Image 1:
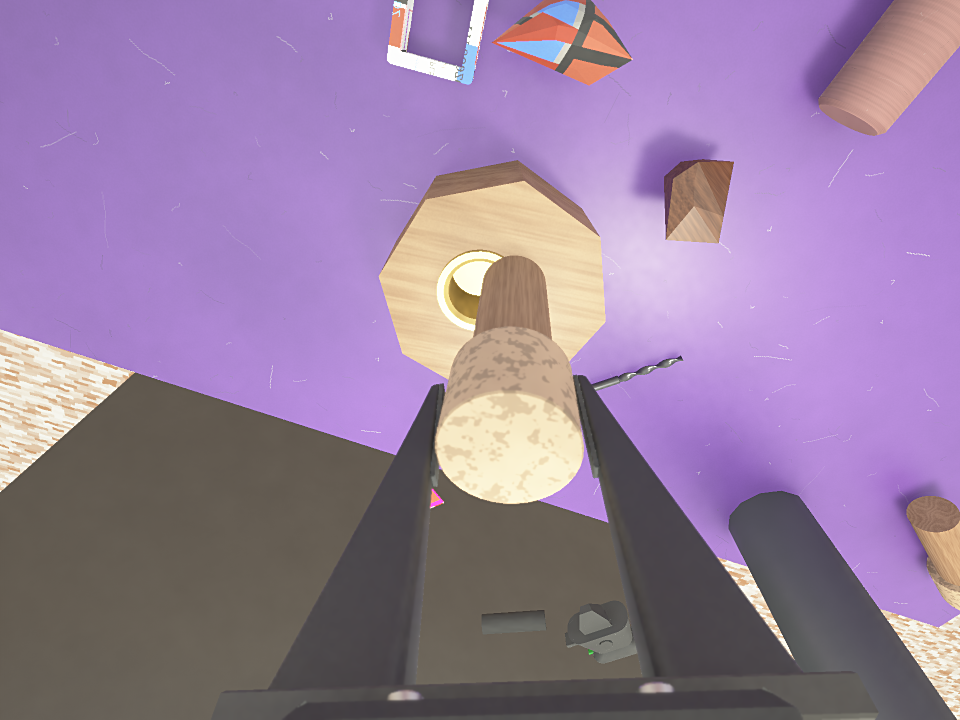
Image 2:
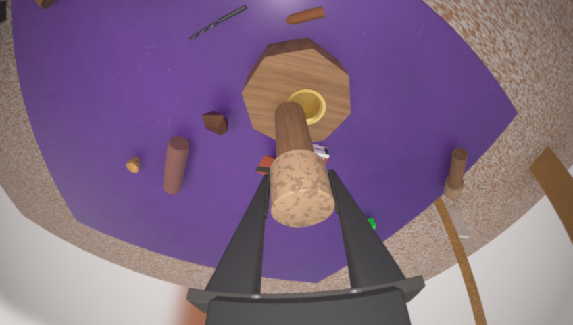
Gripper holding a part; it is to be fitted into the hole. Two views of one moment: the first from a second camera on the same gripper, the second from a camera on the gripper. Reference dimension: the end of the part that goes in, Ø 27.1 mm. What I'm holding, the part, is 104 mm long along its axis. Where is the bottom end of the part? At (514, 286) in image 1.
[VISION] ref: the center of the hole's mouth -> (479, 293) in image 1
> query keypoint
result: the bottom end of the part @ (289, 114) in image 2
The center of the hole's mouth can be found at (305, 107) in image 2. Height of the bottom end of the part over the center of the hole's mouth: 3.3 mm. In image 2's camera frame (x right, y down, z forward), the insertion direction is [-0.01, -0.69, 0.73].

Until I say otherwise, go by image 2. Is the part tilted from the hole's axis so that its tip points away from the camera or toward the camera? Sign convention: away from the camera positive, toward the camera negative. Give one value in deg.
0

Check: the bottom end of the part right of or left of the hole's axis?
left

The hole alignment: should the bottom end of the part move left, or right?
right

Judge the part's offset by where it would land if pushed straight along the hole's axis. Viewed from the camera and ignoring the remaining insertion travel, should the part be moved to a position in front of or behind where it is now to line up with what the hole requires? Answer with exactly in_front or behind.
in_front

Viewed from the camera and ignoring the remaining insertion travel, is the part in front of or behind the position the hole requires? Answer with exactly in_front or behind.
behind

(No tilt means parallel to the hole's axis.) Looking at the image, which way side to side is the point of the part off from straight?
Left
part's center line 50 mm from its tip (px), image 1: (512, 343)
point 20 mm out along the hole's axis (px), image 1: (479, 313)
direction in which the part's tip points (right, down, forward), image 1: [0.07, -0.52, 0.85]
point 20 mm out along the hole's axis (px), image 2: (307, 119)
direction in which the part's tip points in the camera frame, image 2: [-0.07, -0.68, 0.73]
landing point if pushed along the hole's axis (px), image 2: (289, 112)
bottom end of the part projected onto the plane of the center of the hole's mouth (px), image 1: (513, 283)

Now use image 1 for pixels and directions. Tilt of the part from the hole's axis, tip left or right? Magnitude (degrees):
right, 3 deg

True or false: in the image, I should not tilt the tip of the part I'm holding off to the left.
False

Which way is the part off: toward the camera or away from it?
Toward the camera, 4.0 mm.

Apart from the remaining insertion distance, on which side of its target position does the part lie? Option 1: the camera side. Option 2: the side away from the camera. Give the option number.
1
